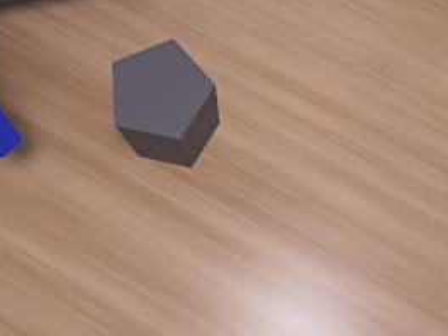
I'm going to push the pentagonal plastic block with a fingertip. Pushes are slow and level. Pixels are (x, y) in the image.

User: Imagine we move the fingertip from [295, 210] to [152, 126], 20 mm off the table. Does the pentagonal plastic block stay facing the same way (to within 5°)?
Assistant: No.
